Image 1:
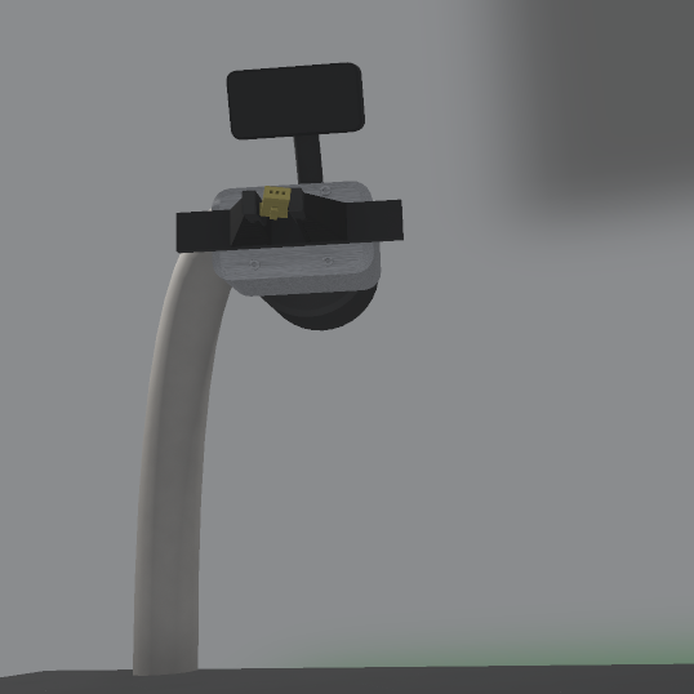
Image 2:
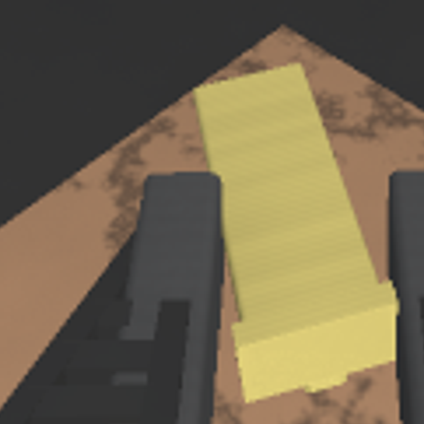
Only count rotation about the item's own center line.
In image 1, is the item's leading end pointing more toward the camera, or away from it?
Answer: Toward
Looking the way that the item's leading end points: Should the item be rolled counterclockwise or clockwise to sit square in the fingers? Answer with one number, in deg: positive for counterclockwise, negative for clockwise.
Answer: -6
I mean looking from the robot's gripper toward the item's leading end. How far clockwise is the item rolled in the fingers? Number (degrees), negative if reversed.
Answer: -6
